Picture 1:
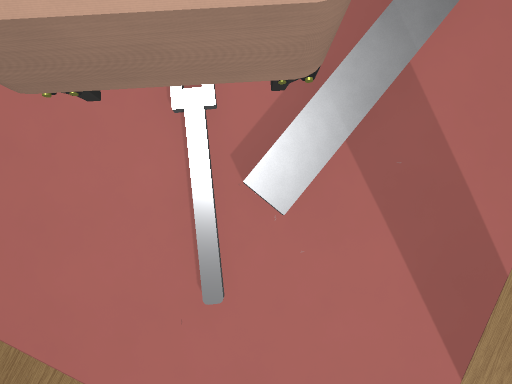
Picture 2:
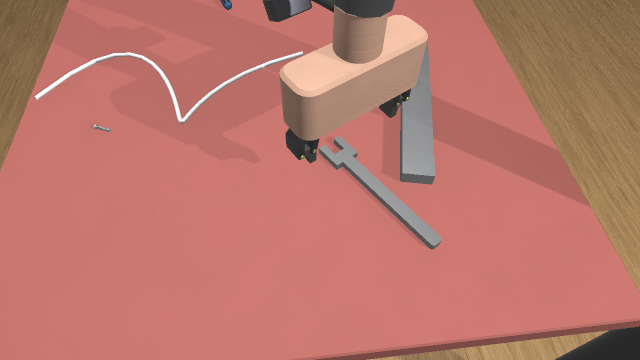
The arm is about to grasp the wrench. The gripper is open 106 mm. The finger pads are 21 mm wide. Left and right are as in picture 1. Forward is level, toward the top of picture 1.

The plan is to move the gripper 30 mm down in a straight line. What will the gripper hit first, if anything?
Nothing
